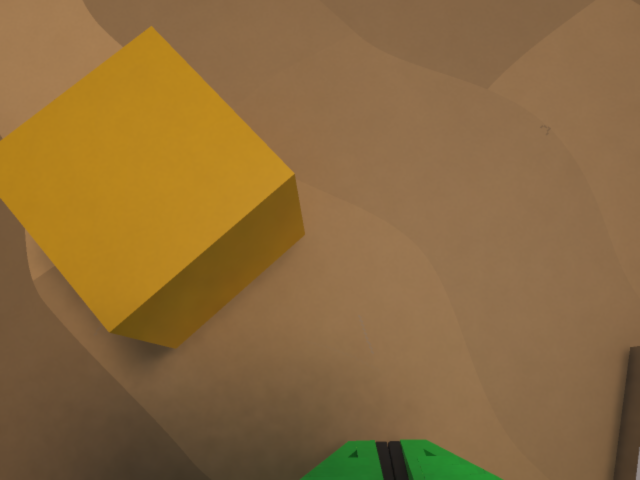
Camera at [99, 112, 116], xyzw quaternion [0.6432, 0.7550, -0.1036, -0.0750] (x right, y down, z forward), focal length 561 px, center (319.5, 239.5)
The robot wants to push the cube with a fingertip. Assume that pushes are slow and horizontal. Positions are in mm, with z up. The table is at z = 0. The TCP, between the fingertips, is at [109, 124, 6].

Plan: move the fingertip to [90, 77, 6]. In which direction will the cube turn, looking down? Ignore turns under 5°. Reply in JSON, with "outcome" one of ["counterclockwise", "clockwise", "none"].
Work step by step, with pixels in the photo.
The push goes from [387, 452] to [164, 309].
In the photo, it goes mostly left.
The center of mass is at [164, 204]. Projected to the push's height, it's at [181, 222].
The push's line passes below the center of mass.
Pushing left, below the center of mass, turns it clockwise.
Answer: {"outcome": "clockwise"}

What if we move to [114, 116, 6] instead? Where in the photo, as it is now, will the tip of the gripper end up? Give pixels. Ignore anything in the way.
[340, 475]
